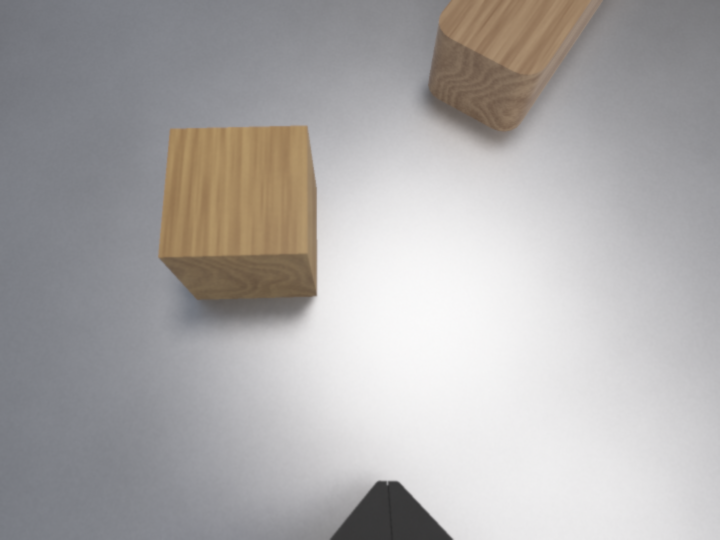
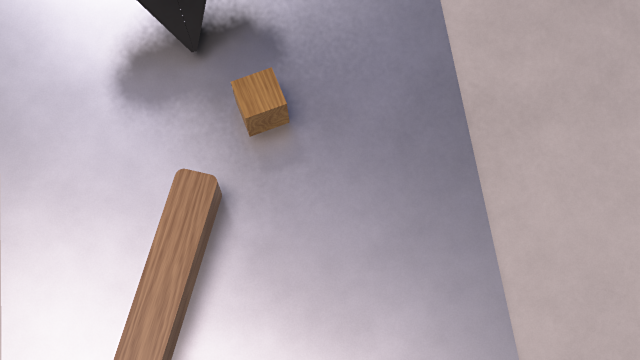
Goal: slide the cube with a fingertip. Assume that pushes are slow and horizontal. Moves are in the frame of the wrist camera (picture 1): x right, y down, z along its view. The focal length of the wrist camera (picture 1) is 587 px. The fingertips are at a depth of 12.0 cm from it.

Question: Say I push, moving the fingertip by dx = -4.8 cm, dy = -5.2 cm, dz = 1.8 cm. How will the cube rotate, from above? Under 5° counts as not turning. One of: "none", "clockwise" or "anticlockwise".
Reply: clockwise
